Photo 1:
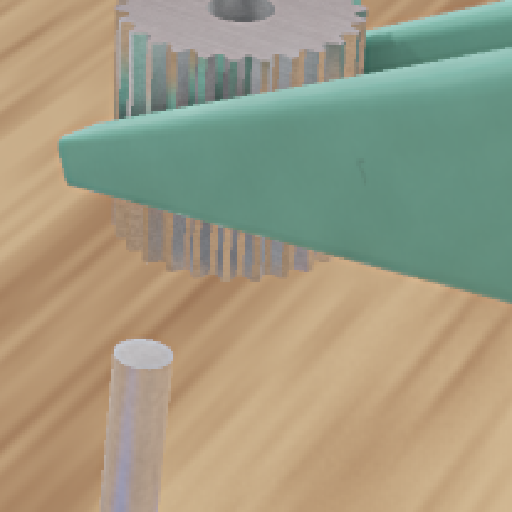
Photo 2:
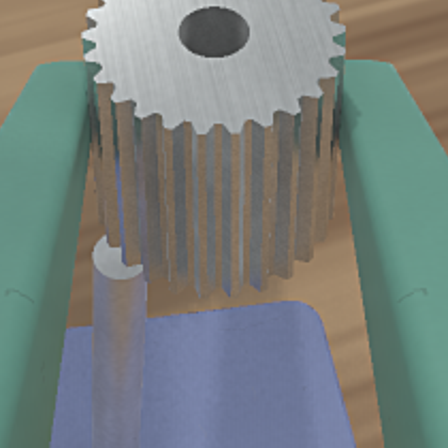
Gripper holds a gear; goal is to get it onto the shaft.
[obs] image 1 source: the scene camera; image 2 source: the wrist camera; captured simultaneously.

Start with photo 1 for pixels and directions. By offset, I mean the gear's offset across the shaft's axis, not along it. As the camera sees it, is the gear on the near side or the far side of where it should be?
the far side
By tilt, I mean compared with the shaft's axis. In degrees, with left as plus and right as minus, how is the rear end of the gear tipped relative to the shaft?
+3.5°
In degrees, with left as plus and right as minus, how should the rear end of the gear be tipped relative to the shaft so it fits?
-3.5°
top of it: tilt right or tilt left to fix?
right
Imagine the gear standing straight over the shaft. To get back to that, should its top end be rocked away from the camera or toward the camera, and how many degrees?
Away from the camera, 1.7 degrees.
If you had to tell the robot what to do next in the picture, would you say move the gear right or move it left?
I'd say move it left.
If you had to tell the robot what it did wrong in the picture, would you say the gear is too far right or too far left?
I'd say it's too far right.
